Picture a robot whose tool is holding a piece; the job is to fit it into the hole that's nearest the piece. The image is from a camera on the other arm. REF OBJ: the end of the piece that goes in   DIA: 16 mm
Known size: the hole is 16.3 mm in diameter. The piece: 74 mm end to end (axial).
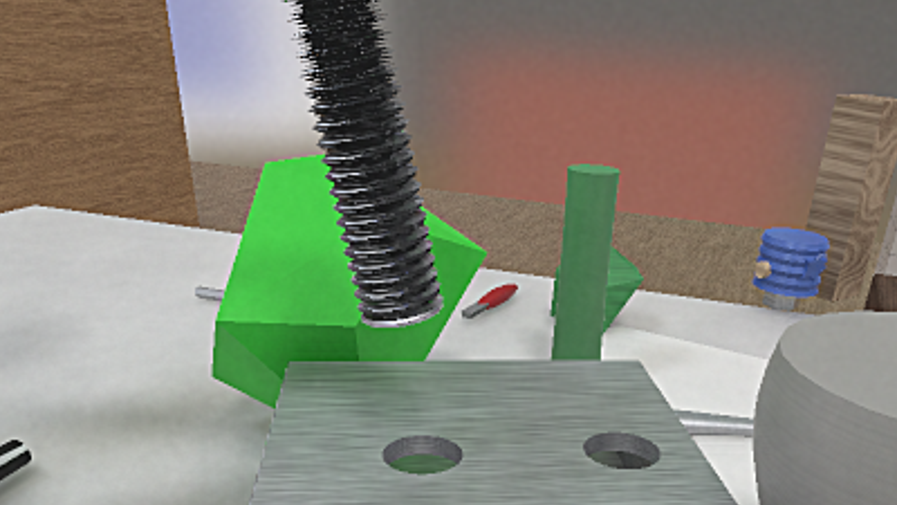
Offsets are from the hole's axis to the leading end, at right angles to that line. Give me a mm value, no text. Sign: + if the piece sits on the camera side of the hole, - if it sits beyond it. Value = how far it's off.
-2.8
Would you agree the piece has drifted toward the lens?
No
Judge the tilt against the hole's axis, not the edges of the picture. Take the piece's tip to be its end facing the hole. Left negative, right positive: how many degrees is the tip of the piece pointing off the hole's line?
11°
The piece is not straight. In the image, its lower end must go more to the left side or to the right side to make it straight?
left
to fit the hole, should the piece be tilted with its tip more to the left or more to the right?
left
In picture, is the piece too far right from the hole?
No
